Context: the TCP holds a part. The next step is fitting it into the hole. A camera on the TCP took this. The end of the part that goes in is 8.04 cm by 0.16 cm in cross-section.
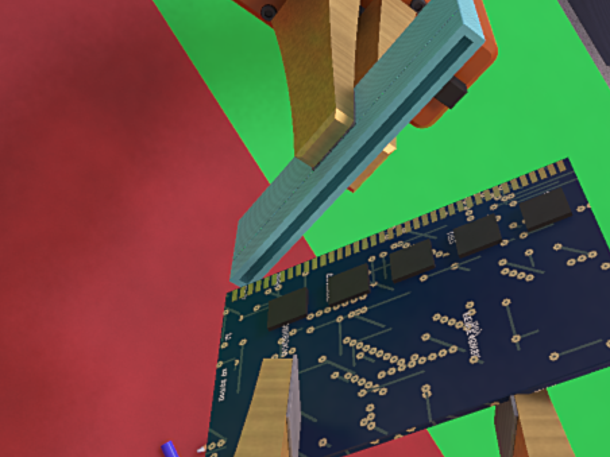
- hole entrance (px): [343, 173]
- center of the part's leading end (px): [390, 230]
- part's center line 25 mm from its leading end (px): [399, 309]
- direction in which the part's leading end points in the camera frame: [-0.06, -0.62, 0.78]
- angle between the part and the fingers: 7°
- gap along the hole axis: 12.1 mm
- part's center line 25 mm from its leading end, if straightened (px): [396, 311]
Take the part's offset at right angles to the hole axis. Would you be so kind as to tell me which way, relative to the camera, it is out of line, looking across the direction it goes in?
Away from the camera
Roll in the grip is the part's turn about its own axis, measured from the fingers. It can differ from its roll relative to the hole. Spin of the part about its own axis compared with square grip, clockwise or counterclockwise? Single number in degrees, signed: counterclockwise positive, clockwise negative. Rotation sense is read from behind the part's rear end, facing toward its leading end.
25
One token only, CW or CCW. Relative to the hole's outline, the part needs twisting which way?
CCW
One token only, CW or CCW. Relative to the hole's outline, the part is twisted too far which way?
CW
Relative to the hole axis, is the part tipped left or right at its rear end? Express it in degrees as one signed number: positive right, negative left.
1
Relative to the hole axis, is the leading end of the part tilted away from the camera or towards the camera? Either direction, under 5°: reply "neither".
neither
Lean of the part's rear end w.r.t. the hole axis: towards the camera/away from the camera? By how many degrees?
1° towards
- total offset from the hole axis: 11.9 mm
